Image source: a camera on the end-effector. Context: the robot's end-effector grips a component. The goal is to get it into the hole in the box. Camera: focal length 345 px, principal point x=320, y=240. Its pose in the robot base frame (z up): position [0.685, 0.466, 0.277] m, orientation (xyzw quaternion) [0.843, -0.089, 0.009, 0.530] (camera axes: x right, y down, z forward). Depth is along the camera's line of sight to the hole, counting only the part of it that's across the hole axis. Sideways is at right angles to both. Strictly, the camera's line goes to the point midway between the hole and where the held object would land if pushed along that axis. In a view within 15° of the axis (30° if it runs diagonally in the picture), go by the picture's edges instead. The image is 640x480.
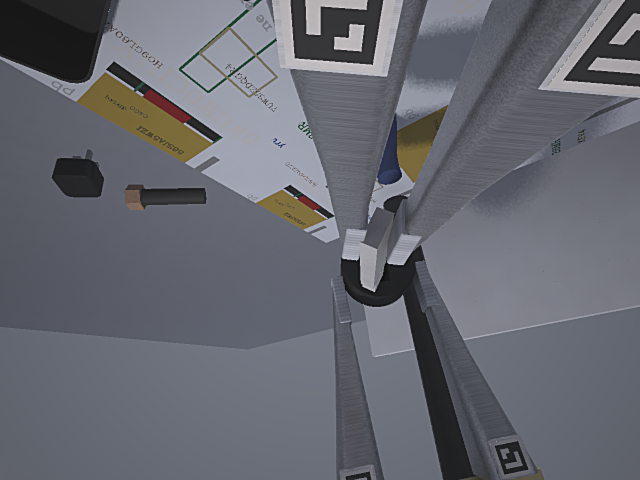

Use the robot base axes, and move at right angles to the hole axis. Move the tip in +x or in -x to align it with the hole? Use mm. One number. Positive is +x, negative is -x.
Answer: 8.3
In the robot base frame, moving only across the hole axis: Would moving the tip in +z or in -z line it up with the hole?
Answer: -z
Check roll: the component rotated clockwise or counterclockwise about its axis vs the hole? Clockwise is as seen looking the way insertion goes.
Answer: clockwise
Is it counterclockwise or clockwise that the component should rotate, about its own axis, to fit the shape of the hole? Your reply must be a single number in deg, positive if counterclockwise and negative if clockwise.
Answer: 32
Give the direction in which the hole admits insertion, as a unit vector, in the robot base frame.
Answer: [-0.10, -0.99, -0.04]
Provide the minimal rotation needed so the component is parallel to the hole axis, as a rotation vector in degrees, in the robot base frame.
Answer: [0, 0, -5]
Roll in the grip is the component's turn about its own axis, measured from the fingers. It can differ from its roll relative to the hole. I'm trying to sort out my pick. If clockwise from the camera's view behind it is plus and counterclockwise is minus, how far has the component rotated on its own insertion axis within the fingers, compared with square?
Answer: 20°
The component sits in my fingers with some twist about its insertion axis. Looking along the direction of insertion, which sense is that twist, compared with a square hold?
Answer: Clockwise
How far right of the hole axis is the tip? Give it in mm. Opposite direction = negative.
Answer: -3.1
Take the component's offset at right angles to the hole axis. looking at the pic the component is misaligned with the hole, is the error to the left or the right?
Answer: to the left
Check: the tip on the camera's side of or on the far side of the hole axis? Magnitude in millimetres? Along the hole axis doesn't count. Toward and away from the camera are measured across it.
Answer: camera's side, 11.2 mm
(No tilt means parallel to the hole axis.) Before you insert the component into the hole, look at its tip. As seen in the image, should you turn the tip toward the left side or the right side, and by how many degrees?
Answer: The left side, 4 degrees
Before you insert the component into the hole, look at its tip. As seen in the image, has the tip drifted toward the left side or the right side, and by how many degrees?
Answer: The right side, 4 degrees
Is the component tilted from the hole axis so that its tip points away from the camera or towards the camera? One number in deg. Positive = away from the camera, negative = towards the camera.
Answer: 2
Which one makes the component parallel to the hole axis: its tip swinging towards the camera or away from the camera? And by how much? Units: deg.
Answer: towards, 2 degrees
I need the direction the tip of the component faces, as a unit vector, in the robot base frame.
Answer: [-0.02, -1.00, -0.04]
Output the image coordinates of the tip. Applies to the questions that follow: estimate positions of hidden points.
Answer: x=372, y=280
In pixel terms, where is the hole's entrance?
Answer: x=381, y=271
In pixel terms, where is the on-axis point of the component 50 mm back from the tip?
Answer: x=375, y=249
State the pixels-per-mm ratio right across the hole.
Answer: 1.6
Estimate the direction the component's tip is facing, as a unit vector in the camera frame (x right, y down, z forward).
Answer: [0.12, 0.39, 0.91]
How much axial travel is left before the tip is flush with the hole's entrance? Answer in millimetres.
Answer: 11.3 mm
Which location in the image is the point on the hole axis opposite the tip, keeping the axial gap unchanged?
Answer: x=384, y=265
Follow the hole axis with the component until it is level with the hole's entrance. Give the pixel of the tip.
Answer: x=370, y=286
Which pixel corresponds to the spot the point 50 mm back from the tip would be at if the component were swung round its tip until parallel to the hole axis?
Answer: x=384, y=247
